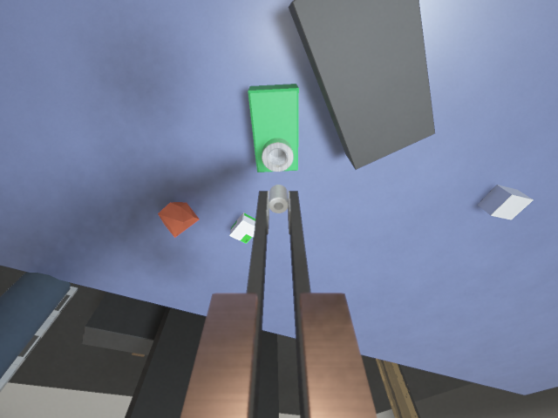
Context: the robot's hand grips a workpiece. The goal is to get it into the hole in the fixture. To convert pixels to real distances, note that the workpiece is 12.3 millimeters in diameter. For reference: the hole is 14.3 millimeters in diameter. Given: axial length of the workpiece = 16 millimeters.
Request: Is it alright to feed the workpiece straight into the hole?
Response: Not yet. Shift the workpiece 0.9 mm right and 6.6 mm closer to the camera. Then guide it straight in.
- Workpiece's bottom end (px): (278, 192)
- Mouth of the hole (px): (277, 157)
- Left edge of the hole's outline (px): (269, 158)
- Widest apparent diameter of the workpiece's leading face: 18 px
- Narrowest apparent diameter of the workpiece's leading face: 15 px
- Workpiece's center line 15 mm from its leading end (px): (278, 205)
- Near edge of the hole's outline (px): (277, 149)
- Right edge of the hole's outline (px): (286, 157)
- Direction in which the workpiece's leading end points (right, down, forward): [0.00, -0.61, 0.80]
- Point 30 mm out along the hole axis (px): (278, 176)
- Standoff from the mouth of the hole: 40.9 mm
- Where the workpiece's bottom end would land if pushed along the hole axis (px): (277, 165)
